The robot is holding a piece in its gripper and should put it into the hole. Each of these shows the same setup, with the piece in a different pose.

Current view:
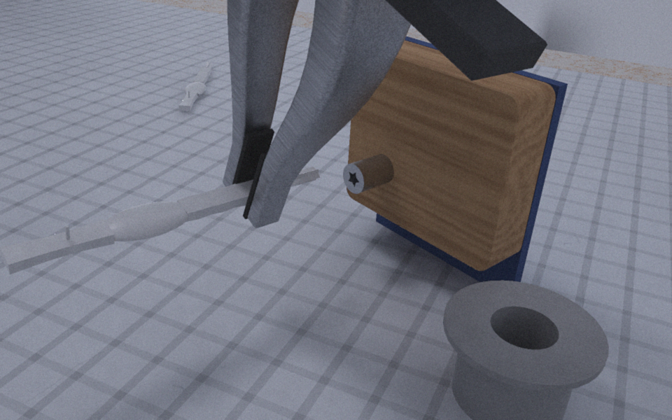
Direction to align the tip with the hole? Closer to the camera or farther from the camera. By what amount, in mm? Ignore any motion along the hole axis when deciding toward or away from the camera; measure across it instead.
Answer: 2.7 mm farther
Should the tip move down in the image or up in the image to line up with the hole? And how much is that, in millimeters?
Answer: 5.6 mm down
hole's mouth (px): (353, 178)
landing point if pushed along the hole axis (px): (352, 161)
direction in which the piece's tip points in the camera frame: [0.77, -0.26, 0.58]
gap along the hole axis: 16.1 mm

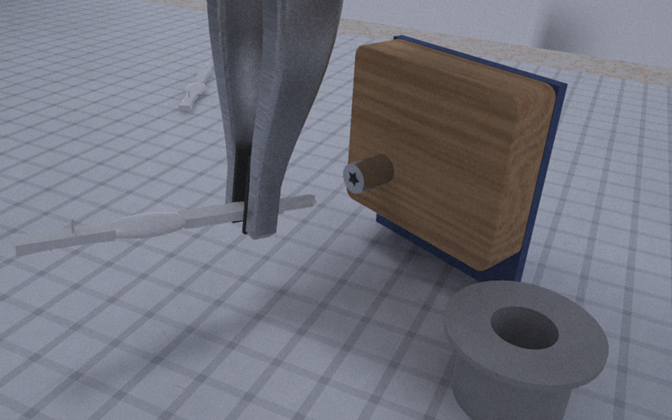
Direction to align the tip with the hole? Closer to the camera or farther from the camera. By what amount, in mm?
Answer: 9.9 mm closer
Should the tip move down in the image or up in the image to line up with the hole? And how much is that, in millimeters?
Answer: 2.3 mm up
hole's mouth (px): (353, 178)
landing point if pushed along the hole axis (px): (338, 190)
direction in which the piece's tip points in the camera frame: [0.82, -0.14, 0.56]
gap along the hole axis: 11.9 mm

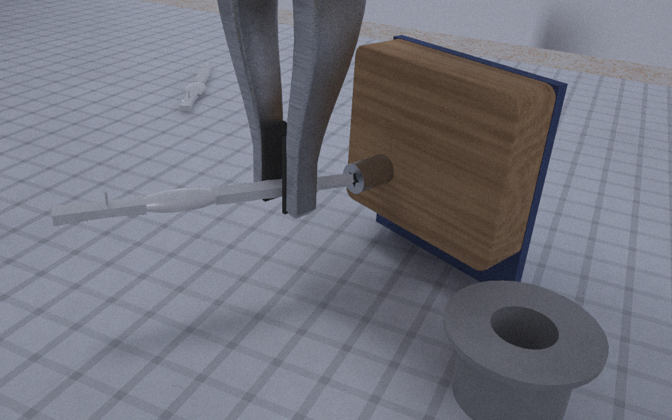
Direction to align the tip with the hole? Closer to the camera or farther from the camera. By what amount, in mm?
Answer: 1.4 mm farther
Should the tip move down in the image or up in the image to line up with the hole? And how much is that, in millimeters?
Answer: 0.1 mm down
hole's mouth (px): (353, 178)
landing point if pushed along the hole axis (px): (355, 177)
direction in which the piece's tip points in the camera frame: [0.91, -0.13, 0.38]
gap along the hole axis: 1.8 mm

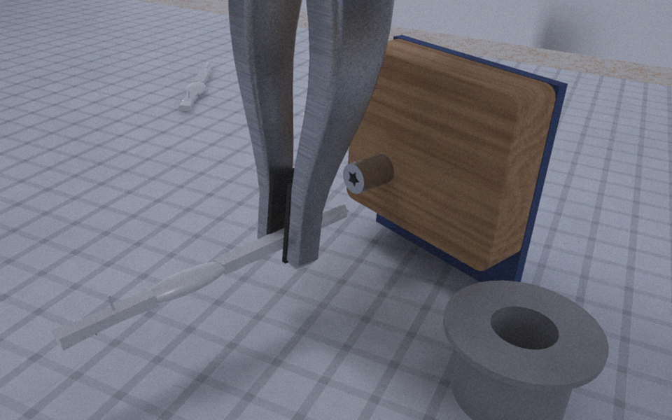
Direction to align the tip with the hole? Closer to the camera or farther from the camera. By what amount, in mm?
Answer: 4.1 mm farther
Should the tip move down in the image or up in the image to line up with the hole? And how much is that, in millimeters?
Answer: 8.9 mm up
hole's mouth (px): (353, 178)
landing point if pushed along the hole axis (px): (369, 200)
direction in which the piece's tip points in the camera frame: [0.77, -0.35, 0.54]
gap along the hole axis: 11.0 mm

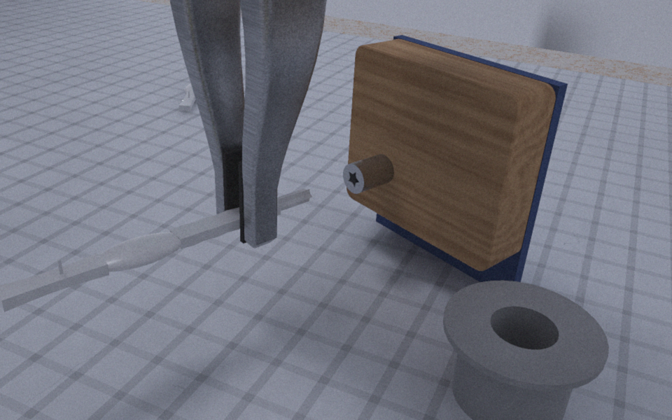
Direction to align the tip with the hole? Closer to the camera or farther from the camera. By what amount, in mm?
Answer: 0.0 mm
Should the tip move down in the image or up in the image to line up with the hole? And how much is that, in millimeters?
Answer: 0.0 mm
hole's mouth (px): (353, 178)
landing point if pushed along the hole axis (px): (353, 178)
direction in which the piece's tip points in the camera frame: [0.75, -0.28, 0.59]
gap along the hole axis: 19.9 mm

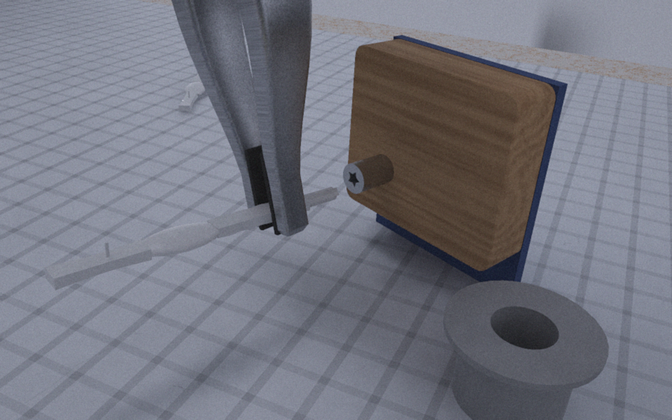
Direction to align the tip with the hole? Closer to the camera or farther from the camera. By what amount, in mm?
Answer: 1.5 mm closer
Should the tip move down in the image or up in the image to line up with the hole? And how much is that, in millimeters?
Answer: 2.4 mm up
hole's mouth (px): (353, 178)
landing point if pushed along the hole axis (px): (352, 186)
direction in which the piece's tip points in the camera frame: [0.75, -0.24, 0.61]
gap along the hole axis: 8.1 mm
